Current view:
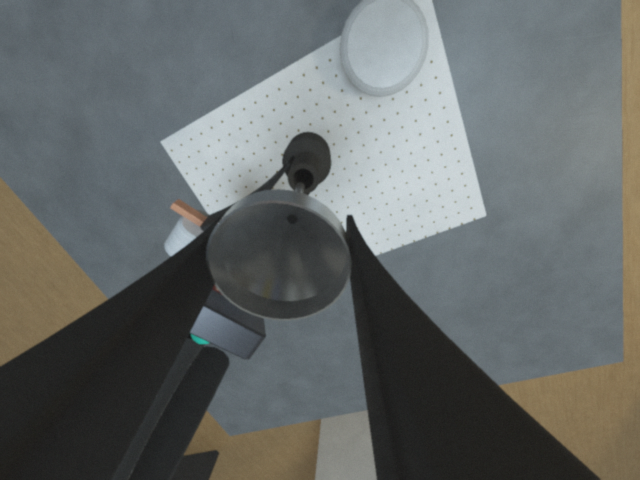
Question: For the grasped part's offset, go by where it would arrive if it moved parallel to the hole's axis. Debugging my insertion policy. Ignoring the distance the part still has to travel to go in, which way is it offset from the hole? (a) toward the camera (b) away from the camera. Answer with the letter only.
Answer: b
